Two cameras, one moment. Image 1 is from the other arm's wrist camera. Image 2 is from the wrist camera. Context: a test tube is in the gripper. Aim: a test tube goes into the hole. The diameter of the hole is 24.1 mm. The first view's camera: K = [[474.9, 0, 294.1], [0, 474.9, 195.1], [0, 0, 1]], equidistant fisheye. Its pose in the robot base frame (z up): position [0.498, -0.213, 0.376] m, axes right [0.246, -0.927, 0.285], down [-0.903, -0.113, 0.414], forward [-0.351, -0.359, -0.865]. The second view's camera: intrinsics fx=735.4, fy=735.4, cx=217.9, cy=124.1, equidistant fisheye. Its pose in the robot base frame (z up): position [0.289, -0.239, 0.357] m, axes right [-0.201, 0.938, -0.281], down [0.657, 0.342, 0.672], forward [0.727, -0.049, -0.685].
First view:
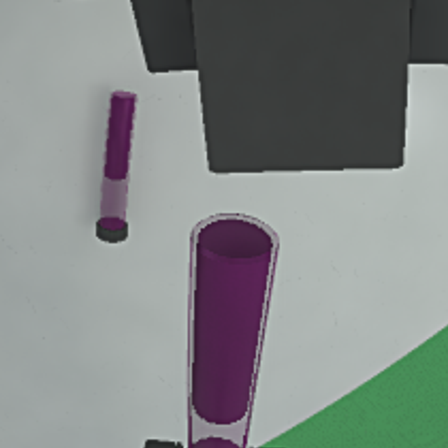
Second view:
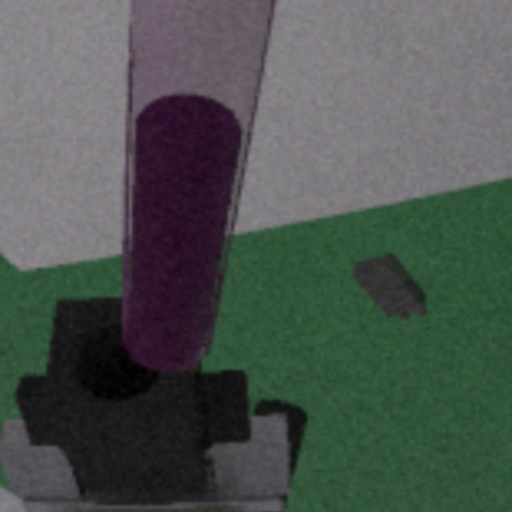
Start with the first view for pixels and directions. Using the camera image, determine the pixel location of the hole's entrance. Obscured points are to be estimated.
(301, 141)
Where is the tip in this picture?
(235, 234)
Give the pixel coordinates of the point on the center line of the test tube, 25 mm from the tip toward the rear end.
(228, 311)
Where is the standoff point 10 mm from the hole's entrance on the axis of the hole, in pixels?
(303, 180)
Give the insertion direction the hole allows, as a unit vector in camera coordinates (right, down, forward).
[-0.03, -0.89, -0.46]
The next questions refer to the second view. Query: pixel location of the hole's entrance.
(117, 357)
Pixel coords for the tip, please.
(167, 335)
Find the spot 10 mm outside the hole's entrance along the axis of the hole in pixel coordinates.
(110, 338)
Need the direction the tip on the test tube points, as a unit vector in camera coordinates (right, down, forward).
[-0.11, 0.75, 0.66]
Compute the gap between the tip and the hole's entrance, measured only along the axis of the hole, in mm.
20.7 mm
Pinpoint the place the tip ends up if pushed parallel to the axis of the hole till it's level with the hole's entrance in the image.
(178, 376)
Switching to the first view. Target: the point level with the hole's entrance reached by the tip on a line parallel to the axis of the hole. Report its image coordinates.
(227, 153)
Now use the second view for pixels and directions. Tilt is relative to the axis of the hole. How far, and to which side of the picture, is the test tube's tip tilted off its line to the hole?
10° to the left
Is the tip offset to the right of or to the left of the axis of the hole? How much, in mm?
right, 13.6 mm
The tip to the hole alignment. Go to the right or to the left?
left
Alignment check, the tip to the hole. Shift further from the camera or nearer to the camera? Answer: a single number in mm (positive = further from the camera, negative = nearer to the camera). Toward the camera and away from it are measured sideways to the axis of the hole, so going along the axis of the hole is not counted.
+11.0
